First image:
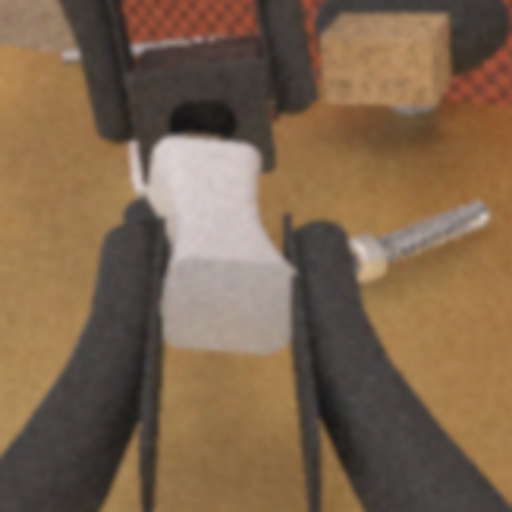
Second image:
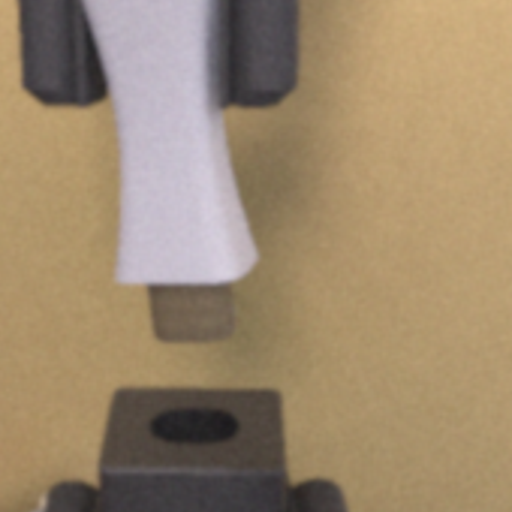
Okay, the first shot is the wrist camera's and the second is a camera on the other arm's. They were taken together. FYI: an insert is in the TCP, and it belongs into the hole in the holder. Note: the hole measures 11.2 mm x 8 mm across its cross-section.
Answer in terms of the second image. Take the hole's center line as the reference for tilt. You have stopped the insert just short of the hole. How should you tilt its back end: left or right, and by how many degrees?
Right, 6°

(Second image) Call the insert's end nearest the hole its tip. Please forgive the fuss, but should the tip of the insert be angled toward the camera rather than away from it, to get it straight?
No

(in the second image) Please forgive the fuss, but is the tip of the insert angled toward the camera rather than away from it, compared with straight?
Yes

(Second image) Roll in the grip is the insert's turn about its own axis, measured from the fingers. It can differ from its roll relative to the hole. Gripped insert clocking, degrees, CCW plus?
-10°

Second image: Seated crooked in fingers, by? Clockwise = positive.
+10°

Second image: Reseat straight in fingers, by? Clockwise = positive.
-10°

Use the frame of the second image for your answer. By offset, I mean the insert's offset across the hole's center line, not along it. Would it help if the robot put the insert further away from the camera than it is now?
No

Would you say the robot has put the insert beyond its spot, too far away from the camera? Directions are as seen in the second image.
Yes

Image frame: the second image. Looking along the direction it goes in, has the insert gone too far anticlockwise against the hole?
No

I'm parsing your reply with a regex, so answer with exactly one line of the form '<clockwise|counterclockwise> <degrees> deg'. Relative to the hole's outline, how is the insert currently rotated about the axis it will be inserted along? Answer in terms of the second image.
clockwise 16 deg
